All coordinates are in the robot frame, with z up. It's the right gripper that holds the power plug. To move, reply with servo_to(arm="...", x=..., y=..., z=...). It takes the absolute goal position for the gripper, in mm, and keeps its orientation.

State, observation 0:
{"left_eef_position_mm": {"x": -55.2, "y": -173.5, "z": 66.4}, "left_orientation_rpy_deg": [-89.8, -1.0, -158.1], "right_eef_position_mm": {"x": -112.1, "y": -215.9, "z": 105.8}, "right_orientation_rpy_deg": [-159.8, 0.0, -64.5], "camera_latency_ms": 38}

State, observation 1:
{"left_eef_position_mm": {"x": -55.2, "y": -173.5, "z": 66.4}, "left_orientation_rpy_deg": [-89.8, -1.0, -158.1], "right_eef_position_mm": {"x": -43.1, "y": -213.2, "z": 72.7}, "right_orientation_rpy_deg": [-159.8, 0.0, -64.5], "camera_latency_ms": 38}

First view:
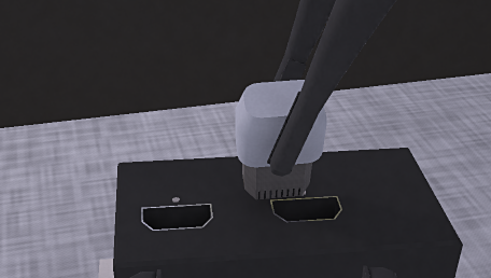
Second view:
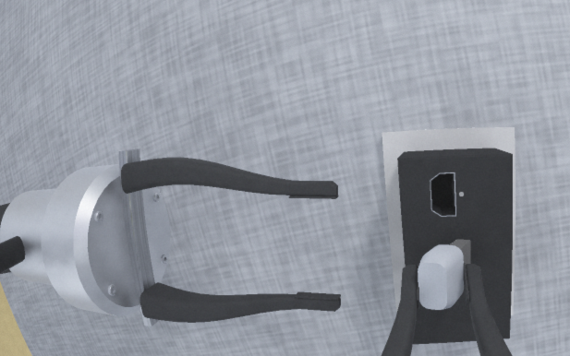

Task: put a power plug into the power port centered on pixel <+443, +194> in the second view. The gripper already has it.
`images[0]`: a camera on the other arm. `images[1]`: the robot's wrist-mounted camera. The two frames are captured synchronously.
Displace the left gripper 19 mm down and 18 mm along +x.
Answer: servo_to(arm="left", x=-37.2, y=-173.5, z=47.4)

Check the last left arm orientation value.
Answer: [-89.8, -1.0, -158.1]

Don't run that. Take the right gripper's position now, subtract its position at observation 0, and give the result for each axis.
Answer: {"x": 69.0, "y": 2.7, "z": -33.1}
